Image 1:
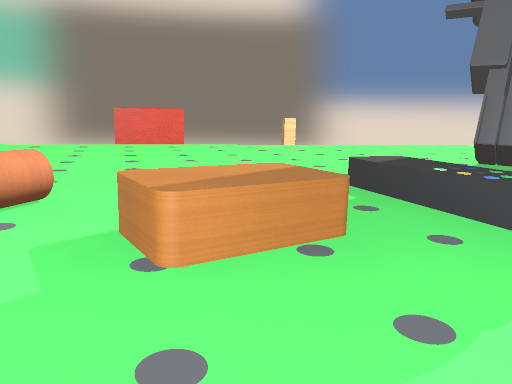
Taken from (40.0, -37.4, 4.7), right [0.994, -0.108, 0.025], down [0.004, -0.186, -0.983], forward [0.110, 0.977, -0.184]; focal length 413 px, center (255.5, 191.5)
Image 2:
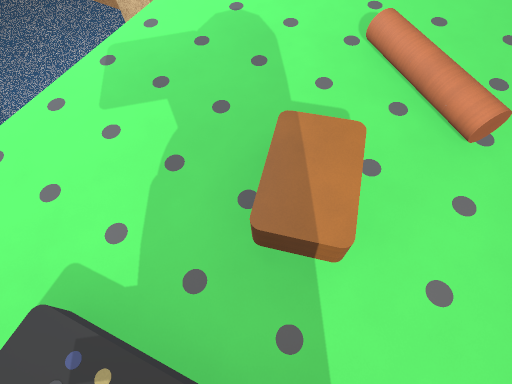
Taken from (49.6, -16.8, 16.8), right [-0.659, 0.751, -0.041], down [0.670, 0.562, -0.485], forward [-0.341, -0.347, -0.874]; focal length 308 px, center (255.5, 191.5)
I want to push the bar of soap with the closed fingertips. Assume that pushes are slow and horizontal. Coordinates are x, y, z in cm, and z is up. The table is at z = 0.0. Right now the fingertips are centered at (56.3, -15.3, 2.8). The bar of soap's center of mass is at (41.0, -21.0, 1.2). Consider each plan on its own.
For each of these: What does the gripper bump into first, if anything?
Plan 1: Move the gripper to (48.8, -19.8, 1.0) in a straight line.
The remote
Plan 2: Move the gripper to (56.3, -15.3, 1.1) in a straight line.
The remote
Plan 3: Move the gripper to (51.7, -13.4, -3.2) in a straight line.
The remote
